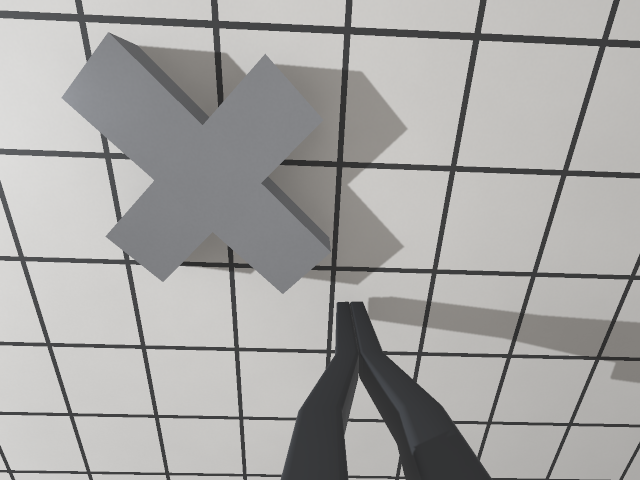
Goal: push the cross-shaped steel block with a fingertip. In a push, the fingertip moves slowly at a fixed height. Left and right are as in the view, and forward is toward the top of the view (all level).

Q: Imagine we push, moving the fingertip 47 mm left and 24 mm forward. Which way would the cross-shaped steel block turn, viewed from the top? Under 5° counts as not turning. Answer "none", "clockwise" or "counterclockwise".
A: clockwise

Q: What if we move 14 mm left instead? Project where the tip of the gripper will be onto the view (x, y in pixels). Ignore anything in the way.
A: (310, 313)

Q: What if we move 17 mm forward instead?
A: (351, 270)
